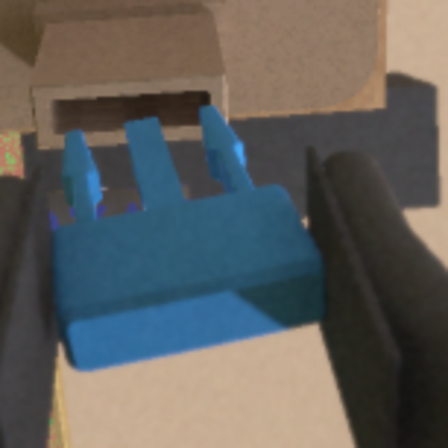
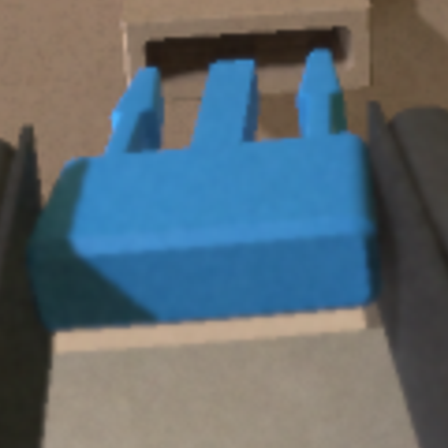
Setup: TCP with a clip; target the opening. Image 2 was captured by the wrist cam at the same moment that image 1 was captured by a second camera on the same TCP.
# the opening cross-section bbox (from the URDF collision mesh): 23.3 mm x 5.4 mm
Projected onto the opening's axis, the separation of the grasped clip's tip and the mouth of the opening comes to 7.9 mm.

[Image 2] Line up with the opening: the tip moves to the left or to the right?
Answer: Right
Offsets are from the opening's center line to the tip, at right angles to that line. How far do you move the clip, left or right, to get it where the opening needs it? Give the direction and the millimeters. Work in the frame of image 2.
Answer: 2 mm right
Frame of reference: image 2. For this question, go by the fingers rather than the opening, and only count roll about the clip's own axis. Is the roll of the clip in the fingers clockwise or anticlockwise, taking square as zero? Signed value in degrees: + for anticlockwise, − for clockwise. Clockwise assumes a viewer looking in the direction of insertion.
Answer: 4
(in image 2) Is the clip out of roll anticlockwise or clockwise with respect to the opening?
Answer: Anticlockwise
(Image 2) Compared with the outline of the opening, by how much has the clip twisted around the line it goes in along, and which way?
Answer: Anticlockwise, 4°.
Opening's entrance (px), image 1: [129, 112]
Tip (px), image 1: [142, 134]
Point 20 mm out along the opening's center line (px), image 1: [128, 178]
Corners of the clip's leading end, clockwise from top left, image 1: [64, 132], [215, 104], [219, 137], [71, 165]
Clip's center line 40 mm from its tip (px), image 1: [192, 301]
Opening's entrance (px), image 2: [249, 55]
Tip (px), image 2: [236, 81]
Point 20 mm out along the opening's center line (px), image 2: [262, 119]
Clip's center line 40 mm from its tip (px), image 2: [202, 258]
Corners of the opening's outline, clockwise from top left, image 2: [143, 39], [351, 25], [353, 71], [147, 85]
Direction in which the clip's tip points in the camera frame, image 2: [-0.02, -0.31, 0.95]
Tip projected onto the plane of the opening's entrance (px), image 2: [232, 58]
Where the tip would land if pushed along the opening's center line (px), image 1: [142, 110]
